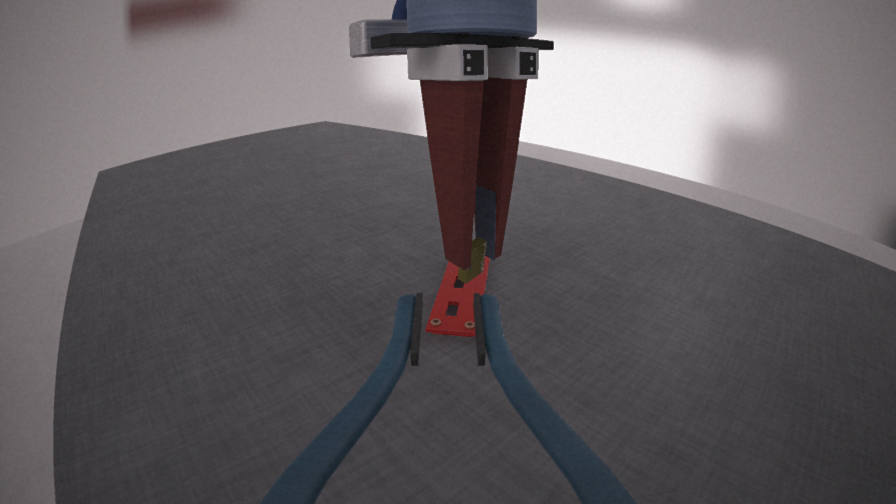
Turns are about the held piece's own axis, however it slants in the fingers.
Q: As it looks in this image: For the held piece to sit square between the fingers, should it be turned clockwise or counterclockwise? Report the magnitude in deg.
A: clockwise, 13°

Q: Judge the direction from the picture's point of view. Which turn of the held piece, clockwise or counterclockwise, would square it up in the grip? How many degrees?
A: clockwise, 13°
